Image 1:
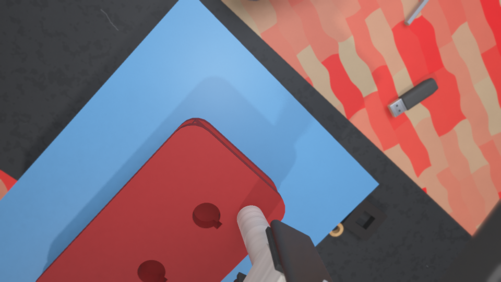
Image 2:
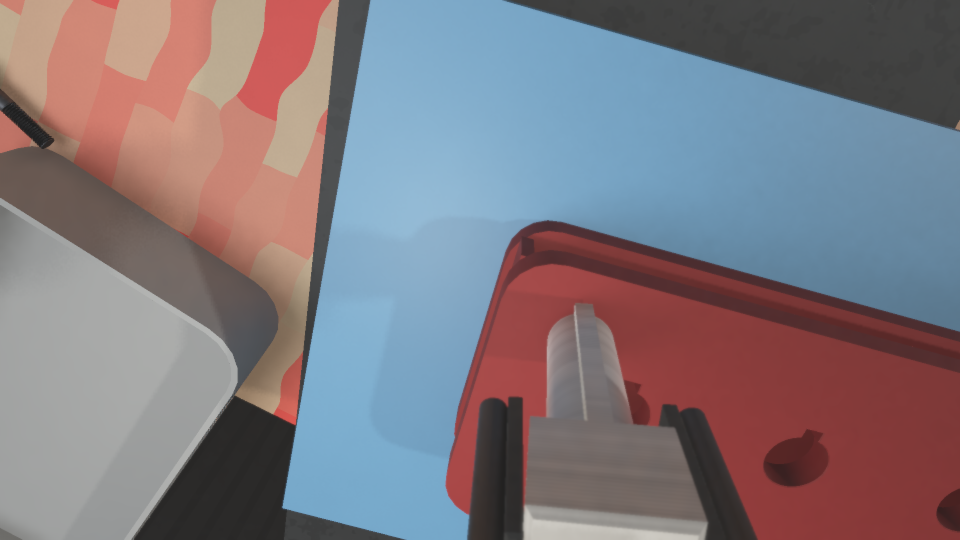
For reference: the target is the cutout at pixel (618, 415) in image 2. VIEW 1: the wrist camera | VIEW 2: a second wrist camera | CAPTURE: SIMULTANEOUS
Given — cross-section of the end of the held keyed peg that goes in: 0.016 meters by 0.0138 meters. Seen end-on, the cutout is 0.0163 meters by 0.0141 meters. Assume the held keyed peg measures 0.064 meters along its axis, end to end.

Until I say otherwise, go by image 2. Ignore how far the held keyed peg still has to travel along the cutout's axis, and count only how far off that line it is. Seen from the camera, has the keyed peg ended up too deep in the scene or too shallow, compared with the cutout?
Too shallow
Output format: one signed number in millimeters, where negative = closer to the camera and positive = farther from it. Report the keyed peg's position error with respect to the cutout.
-21.6
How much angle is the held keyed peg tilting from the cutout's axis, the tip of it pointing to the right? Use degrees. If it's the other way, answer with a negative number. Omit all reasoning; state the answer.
+0.8
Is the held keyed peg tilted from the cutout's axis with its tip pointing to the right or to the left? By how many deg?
right, 0.8 degrees
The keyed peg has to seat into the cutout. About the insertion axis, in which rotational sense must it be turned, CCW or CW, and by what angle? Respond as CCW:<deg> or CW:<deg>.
CW:13.8
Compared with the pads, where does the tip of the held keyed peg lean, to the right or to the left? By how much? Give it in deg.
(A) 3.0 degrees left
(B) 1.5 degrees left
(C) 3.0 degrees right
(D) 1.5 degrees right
C
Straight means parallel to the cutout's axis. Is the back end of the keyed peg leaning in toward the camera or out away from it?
toward
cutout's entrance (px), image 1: [206, 215]
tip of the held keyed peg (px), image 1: [250, 217]
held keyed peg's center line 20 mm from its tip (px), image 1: [259, 238]
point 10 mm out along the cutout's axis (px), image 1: [205, 225]
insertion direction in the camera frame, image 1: [-0.11, -0.21, 0.97]
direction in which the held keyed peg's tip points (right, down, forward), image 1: [-0.20, -0.22, 0.95]
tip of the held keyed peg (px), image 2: [580, 343]
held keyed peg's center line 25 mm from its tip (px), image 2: [587, 406]
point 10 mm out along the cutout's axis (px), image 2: [624, 445]
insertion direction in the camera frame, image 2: [0.08, -0.40, 0.91]
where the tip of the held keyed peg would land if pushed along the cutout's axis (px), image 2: [579, 337]
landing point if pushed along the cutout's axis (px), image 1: [249, 215]
